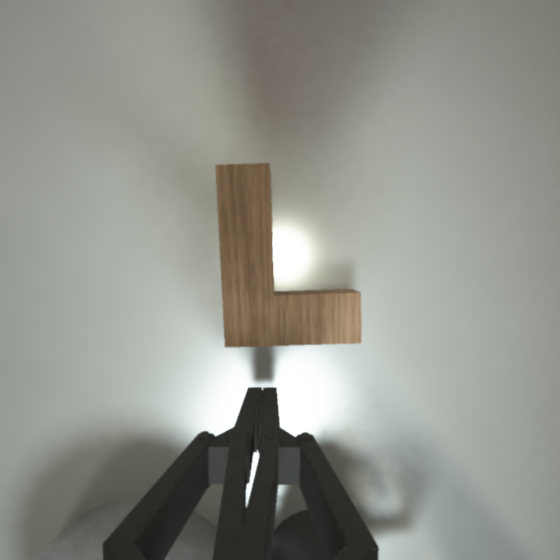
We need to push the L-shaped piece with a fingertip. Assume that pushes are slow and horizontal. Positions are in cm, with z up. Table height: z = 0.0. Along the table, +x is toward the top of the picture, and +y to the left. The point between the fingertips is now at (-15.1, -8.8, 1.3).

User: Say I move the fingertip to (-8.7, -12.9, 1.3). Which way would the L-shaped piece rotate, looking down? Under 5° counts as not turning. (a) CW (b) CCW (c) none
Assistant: b

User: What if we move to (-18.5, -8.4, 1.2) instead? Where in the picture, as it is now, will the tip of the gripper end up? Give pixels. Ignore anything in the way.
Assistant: (256, 449)
